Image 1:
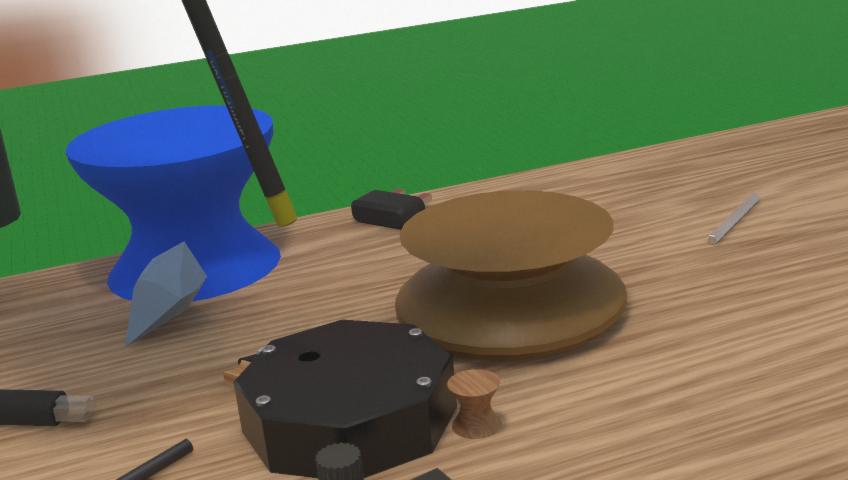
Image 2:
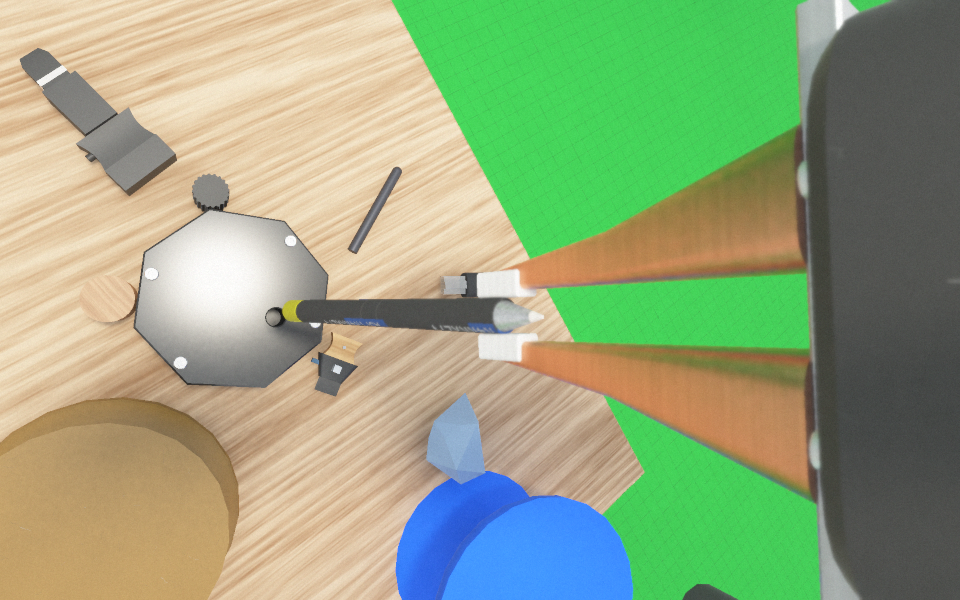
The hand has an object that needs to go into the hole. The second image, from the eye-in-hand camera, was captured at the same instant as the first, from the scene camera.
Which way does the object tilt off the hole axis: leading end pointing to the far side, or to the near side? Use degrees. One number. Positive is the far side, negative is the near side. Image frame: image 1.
-7
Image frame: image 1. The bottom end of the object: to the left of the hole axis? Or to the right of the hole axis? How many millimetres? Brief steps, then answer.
Leading end at (288, 223), hole at (309, 355)
Gap along the axis ≈ 65.1 mm
Pushed straight in, it lands at (307, 358)
Its miss has a component of 2.0 px left
Scale that way ≈ 2.25 px/mm
Offset = 2.0 / 2.25 = 0.9 mm
Answer: 0.9 mm left
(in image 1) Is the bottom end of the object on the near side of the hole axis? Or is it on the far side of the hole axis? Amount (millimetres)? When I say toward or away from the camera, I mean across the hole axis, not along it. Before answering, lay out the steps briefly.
Leading end at (288, 223), hole at (309, 355)
Gap along the axis ≈ 65.1 mm
Pushed straight in, it lands at (307, 358)
Its miss has a component of 2.6 px to the near side
Scale that way ≈ 1.05 px/mm
Offset = 2.6 / 1.05 = 2.5 mm
Answer: 2.5 mm to the near side
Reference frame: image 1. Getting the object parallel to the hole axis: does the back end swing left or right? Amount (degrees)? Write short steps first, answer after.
Leading end at (288, 223)
50 mm back along its center line: (241, 113)
If it were straight, that would be at (271, 109)
The difference has a component of 30.6 px left
At about 2.48 px/mm, that's 30.6 / 2.48 = 12.3 mm
Its back end leans asin(12.3 / 50) = 14° that way, so its leading end points right
Answer: 14° right
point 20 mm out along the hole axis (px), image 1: (303, 315)
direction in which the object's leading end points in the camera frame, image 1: [0.34, 0.89, 0.28]
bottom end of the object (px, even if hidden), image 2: (292, 310)
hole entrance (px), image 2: (276, 317)
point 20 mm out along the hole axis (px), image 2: (280, 317)
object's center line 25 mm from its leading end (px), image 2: (318, 311)
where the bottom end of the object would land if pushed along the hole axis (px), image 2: (276, 312)
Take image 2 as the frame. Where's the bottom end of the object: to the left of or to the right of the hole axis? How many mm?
0.1 mm left
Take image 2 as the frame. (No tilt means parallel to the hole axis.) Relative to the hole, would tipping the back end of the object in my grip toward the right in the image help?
No
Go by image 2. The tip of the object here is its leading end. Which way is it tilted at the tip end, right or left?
left
